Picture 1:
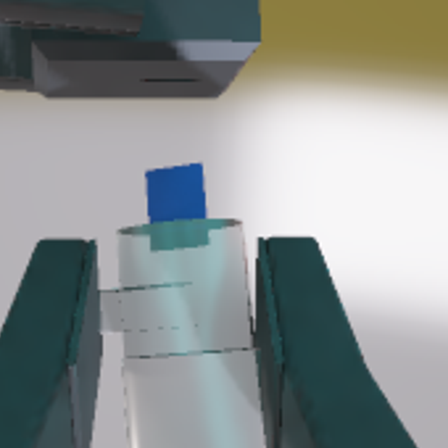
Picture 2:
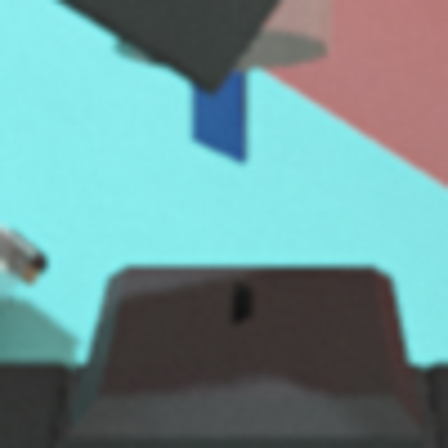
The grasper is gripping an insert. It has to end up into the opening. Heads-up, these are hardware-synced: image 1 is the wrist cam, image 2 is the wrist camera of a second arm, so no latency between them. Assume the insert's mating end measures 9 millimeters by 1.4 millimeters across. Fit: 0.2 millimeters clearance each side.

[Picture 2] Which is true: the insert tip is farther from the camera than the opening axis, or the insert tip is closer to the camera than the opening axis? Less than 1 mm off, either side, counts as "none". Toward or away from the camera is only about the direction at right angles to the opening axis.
none
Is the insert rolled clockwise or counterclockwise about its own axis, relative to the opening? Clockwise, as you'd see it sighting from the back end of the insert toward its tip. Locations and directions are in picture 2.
counterclockwise
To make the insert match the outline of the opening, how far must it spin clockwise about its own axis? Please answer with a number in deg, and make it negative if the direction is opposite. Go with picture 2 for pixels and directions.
30.6
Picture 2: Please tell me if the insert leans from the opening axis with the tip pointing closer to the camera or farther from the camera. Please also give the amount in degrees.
2.3° closer
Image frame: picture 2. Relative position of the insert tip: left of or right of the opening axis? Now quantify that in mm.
1.5 mm left
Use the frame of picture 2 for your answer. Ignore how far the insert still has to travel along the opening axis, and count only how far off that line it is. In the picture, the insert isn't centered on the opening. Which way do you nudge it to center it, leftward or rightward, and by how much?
Rightward, 1.5 mm
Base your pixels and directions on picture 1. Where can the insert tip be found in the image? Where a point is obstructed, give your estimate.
[175, 167]
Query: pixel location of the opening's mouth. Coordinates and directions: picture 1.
[170, 80]
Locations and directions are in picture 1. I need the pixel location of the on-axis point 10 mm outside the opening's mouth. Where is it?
[172, 146]
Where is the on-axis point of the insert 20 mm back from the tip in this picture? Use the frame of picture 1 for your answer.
[185, 306]
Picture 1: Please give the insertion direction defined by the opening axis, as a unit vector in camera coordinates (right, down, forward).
[-0.04, -0.98, 0.18]
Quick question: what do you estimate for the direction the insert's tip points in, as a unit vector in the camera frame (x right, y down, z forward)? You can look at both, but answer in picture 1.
[-0.08, -0.98, 0.18]
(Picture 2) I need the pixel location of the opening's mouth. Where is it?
[242, 302]
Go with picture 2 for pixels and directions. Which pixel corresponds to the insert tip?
[223, 152]
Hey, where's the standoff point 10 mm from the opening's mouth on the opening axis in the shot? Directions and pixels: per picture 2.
[241, 190]
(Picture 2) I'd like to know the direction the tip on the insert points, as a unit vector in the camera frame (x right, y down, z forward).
[0.01, 0.96, 0.28]
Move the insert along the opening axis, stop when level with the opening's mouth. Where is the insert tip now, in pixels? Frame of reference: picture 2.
[224, 302]
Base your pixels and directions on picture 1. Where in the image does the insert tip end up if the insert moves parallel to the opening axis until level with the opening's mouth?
[172, 77]
